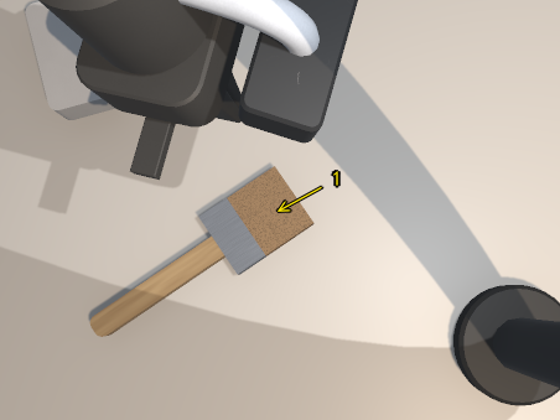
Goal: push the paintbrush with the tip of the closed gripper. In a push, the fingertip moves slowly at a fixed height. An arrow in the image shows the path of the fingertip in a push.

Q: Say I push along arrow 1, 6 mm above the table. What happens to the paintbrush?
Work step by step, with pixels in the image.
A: The push goes from (321, 187) to (278, 210).
In the image, it goes mostly left.
The center of mass is at (219, 245).
The push's line passes through the center of mass.
Pushing left, through the center of mass, slides it with almost no turn.
Answer: It slides along with almost no turn.
